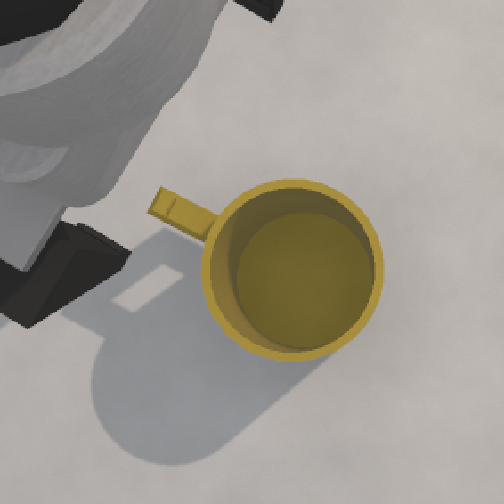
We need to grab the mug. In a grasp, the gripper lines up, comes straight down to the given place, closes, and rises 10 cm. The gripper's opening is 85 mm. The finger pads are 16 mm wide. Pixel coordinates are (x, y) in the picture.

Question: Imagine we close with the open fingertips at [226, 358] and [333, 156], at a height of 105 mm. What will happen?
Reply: The fingers miss it, and close on air.
